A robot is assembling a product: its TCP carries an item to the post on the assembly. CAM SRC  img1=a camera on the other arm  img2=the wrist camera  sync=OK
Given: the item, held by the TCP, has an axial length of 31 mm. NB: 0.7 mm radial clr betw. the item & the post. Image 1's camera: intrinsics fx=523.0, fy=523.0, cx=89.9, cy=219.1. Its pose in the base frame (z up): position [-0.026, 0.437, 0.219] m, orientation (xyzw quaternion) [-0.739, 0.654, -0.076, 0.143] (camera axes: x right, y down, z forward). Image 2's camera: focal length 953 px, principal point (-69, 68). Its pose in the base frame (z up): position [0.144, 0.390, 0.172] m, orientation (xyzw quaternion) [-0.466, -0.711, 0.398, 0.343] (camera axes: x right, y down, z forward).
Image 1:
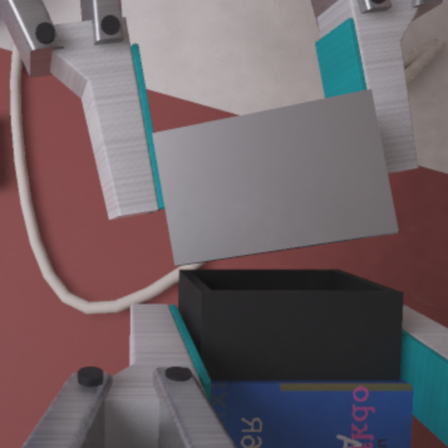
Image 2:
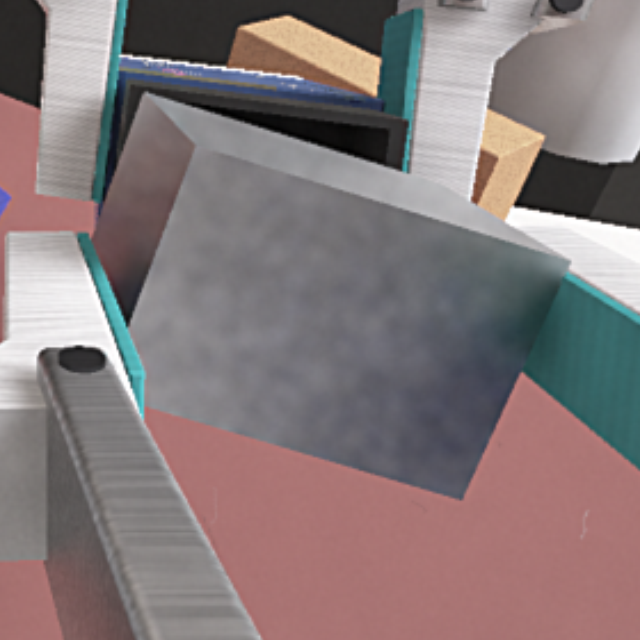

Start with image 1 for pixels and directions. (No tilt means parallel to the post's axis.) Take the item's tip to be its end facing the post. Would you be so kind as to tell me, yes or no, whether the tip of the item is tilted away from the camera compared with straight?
No
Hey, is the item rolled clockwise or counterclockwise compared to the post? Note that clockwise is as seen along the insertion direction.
clockwise
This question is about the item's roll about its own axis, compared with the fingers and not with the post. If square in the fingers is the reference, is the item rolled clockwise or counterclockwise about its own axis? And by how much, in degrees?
18 deg clockwise
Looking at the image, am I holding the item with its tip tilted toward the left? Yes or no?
No
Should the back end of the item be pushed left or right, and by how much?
Right, 11°
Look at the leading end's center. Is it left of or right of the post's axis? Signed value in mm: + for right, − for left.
-1.7
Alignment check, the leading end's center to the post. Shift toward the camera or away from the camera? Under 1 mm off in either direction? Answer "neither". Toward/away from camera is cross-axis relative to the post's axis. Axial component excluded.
toward
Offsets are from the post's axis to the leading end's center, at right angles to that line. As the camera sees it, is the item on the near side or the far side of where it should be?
the far side
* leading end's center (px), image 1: (271, 247)
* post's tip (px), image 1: (278, 279)
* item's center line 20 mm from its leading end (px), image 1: (257, 168)
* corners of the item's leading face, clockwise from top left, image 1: (179, 257), (352, 231), (399, 233), (175, 266)
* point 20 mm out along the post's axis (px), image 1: (280, 196)
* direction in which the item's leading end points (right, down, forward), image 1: [0.16, 0.99, -0.04]
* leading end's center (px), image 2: (253, 237)
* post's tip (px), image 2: (254, 191)
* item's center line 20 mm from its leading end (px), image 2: (300, 291)
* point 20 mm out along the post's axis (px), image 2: (277, 215)
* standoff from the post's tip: 7.0 mm
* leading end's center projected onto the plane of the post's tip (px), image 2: (246, 228)
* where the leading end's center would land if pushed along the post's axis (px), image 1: (271, 275)
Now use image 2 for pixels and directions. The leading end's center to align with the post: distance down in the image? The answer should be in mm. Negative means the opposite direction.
-6.0
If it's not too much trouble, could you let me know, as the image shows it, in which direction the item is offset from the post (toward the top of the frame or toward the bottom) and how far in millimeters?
Toward the bottom of the frame, 6.0 mm
